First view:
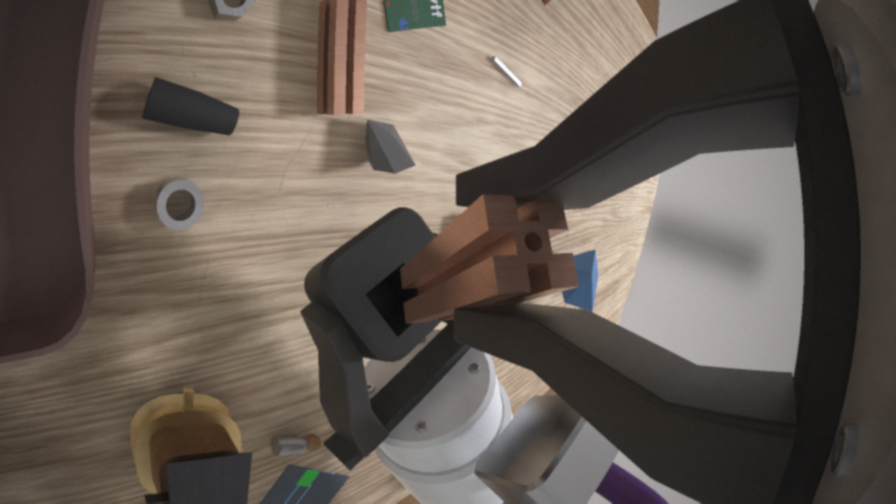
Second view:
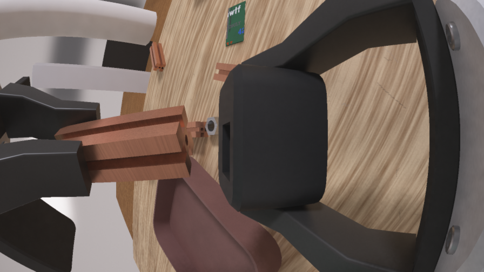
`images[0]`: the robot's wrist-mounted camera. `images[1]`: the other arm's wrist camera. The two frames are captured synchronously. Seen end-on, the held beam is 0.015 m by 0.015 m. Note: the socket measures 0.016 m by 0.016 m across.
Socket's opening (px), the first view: (400, 299)
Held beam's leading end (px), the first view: (429, 294)
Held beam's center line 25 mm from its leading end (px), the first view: (465, 276)
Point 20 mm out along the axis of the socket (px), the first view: (434, 293)
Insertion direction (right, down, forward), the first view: [-0.51, 0.19, 0.84]
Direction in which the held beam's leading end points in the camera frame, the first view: [-0.32, 0.26, 0.91]
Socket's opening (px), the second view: (225, 150)
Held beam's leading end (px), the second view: (186, 140)
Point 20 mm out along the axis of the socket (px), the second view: (158, 149)
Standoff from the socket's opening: 12 mm
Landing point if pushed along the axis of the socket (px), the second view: (226, 140)
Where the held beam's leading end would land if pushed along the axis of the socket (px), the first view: (410, 297)
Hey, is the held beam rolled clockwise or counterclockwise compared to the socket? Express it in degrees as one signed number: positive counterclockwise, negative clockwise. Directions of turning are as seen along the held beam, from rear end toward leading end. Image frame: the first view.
-35
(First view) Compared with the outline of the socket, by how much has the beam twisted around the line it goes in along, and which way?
Clockwise, 35°.
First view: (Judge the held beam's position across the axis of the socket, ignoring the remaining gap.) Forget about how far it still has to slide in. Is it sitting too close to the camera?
No
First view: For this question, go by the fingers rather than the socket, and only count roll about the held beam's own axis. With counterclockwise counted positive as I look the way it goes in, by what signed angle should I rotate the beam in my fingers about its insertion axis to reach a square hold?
-3°
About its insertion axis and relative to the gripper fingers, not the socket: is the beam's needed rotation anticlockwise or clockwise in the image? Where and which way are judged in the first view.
clockwise
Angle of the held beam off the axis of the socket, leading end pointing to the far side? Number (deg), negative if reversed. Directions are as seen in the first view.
11
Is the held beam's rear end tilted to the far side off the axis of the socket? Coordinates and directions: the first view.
No
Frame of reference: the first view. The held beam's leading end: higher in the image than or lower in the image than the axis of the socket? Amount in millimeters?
0 mm
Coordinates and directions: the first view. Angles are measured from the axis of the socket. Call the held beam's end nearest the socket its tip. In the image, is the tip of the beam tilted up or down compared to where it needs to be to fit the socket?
down
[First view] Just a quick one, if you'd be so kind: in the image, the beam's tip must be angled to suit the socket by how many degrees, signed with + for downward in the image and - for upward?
-5°
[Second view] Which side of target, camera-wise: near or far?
Near.
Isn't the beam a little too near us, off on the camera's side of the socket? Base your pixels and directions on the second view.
Yes
